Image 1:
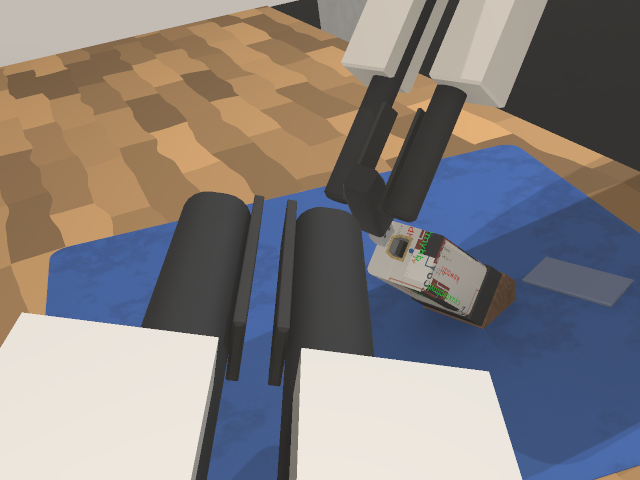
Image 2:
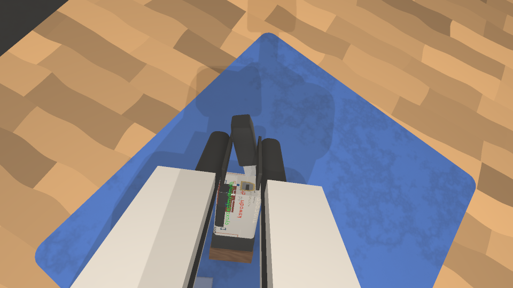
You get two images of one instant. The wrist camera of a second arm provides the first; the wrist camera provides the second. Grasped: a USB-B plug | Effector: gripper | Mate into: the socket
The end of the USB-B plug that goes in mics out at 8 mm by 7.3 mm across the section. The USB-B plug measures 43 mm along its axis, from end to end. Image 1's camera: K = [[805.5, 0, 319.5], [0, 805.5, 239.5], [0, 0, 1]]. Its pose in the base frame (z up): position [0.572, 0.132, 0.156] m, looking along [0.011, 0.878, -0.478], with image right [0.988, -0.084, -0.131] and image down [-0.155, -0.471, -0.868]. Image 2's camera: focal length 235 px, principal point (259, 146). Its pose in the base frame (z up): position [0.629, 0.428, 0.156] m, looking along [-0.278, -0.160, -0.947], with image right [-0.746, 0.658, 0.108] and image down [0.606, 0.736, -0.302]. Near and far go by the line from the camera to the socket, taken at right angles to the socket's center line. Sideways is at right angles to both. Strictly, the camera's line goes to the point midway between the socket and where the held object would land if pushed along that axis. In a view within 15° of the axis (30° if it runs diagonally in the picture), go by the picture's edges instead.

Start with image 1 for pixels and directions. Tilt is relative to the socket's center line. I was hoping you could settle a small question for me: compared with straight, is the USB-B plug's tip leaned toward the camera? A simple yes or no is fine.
No

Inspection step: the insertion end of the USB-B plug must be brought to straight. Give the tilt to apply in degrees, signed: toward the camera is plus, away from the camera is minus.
12°

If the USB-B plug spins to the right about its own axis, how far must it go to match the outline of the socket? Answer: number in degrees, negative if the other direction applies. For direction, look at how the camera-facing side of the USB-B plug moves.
0

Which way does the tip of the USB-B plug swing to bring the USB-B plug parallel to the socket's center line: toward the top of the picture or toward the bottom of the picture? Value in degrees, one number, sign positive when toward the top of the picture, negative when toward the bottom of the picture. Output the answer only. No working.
+18

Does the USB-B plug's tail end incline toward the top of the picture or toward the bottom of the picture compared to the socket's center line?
up

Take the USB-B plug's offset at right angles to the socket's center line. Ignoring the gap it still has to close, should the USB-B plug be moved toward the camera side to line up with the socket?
Yes
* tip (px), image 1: (381, 236)
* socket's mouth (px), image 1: (398, 246)
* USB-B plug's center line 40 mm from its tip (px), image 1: (362, 182)
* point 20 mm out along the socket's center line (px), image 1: (373, 231)
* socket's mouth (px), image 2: (247, 186)
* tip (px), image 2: (251, 171)
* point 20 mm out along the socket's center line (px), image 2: (251, 161)
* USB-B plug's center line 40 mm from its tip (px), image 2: (241, 124)
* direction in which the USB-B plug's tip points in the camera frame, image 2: [0.11, 0.73, 0.67]
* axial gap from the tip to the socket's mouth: 12.4 mm
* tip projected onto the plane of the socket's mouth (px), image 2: (248, 186)
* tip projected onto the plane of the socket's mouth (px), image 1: (396, 245)
